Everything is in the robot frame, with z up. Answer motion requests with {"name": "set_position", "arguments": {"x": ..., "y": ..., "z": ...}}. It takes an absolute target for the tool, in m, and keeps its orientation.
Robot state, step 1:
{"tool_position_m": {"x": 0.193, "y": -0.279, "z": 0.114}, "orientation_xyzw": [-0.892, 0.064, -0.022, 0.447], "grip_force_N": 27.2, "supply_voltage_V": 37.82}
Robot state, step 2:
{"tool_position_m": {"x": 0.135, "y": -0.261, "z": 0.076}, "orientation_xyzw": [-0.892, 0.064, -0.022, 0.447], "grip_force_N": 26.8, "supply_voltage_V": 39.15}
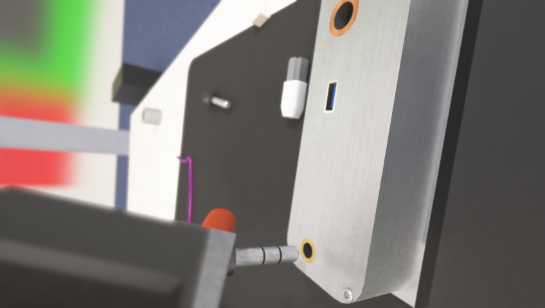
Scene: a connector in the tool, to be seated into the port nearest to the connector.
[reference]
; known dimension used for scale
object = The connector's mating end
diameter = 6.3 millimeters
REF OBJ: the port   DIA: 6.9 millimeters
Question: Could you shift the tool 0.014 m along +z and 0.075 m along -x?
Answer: {"name": "set_position", "arguments": {"x": 0.060, "y": -0.261, "z": 0.090}}
